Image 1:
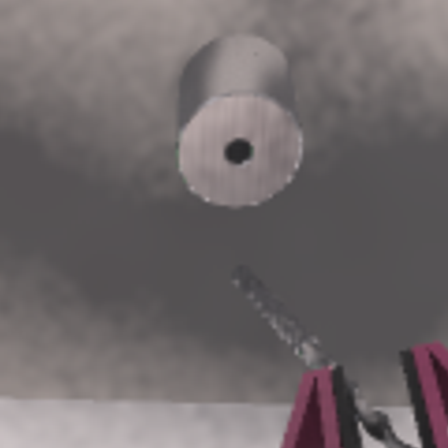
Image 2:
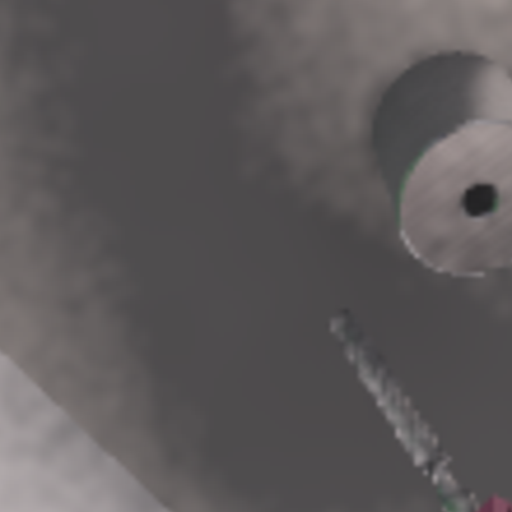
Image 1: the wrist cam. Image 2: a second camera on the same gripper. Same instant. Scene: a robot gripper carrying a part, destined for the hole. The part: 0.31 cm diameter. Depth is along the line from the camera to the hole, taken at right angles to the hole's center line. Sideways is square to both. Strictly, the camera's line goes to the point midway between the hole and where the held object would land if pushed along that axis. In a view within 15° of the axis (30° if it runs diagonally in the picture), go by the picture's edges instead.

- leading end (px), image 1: (240, 274)
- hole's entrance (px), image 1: (238, 152)
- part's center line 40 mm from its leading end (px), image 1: (359, 404)
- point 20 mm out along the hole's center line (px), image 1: (242, 222)
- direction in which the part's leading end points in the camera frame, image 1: [-0.21, -0.52, 0.83]
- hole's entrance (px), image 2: (479, 201)
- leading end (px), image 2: (340, 319)
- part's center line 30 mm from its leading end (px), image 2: (455, 496)
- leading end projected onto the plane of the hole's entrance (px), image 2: (339, 317)
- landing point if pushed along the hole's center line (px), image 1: (240, 272)
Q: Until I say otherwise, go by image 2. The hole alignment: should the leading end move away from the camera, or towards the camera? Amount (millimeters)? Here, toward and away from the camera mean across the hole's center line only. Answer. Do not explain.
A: towards, 7.1 mm
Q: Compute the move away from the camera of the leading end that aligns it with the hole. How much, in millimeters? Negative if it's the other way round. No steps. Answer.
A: -7.1
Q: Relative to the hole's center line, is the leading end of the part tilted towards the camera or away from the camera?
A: towards
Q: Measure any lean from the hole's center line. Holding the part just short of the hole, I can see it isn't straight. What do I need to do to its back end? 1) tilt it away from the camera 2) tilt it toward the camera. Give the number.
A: 2
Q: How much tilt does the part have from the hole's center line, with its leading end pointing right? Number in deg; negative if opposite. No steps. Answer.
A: -12
